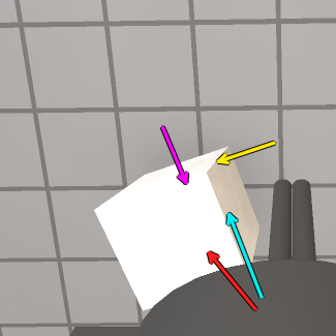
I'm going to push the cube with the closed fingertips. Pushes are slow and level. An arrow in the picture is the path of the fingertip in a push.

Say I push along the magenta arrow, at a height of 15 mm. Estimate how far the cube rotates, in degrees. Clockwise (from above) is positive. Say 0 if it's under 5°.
0
